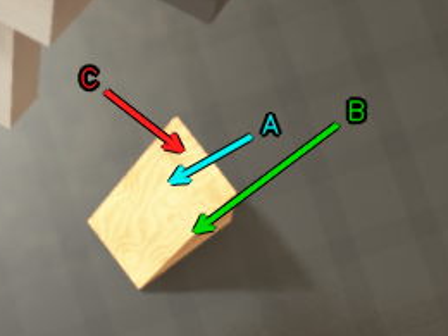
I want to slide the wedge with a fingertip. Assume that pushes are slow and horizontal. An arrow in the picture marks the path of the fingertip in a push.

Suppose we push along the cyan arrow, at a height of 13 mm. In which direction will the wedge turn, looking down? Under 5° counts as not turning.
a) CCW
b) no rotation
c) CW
a
